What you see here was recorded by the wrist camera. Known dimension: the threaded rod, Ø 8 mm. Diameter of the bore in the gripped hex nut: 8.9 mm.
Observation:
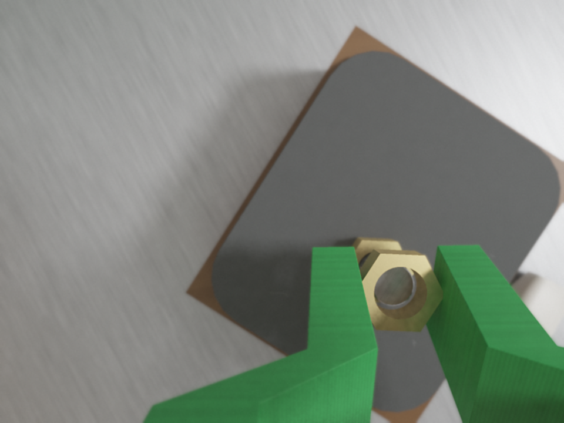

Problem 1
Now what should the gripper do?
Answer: It's lined up and straight, so guide it straight on.

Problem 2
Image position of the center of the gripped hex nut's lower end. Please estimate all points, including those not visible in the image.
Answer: (391, 285)

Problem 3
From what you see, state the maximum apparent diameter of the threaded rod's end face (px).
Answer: 43

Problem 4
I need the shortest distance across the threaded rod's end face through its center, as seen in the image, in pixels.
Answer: 42

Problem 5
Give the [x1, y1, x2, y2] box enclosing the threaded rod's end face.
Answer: [371, 264, 414, 306]

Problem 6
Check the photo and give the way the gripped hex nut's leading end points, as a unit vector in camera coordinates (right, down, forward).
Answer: [0.00, -0.05, 1.00]

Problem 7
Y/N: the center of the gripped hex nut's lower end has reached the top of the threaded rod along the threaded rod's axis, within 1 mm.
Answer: Yes

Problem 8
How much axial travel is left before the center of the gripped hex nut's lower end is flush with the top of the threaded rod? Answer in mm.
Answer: 0.2 mm

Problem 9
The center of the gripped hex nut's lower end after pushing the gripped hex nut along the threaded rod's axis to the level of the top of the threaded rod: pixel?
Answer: (391, 284)

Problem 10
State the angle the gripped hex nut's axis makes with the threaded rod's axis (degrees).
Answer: 0.3
